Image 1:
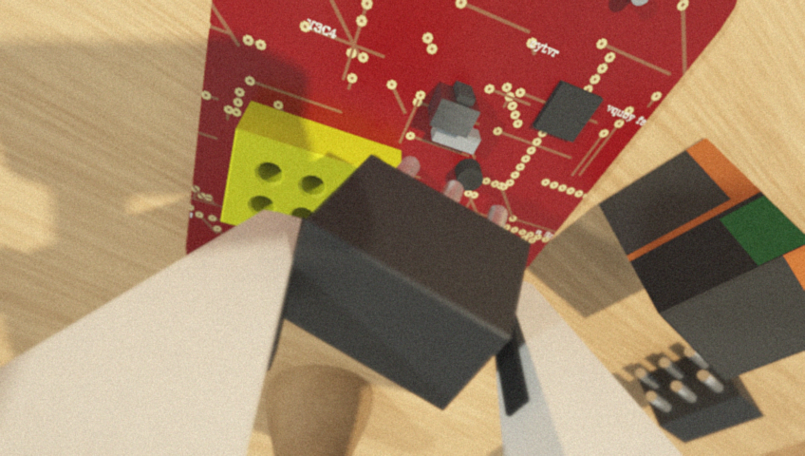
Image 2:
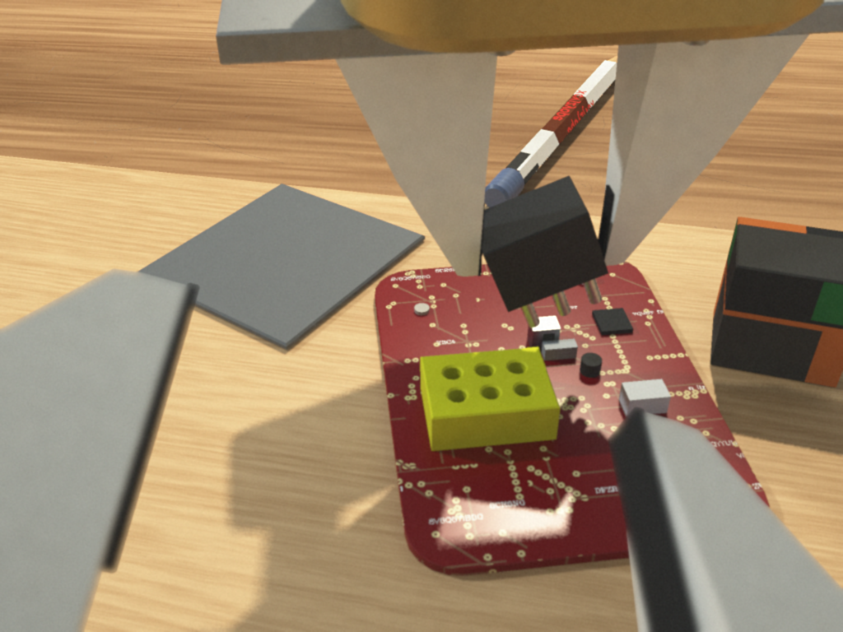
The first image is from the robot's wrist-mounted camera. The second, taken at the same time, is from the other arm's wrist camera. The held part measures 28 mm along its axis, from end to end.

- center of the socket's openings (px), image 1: (307, 202)
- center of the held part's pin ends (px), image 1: (443, 207)
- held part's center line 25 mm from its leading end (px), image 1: (390, 305)
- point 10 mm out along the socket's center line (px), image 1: (299, 237)
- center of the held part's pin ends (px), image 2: (560, 301)
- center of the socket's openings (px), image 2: (487, 380)
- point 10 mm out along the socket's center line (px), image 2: (489, 348)
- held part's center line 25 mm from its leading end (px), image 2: (531, 225)
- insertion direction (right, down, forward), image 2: [0.01, 0.79, 0.62]
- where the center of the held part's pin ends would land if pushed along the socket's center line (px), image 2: (557, 333)
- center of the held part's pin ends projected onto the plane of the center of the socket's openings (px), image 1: (439, 172)

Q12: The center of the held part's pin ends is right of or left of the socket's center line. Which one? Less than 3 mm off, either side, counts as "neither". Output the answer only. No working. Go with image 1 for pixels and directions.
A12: right

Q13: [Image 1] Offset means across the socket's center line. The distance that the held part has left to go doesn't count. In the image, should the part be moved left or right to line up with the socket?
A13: Left

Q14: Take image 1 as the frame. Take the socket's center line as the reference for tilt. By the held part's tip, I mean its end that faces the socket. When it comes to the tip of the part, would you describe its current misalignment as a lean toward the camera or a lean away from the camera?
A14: Away

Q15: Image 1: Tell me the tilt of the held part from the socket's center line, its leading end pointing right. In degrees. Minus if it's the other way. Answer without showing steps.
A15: 21

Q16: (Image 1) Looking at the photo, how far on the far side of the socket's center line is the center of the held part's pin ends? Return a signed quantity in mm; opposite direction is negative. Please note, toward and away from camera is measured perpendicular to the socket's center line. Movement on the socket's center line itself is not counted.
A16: -9.2

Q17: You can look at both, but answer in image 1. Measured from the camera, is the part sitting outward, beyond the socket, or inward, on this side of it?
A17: Inward
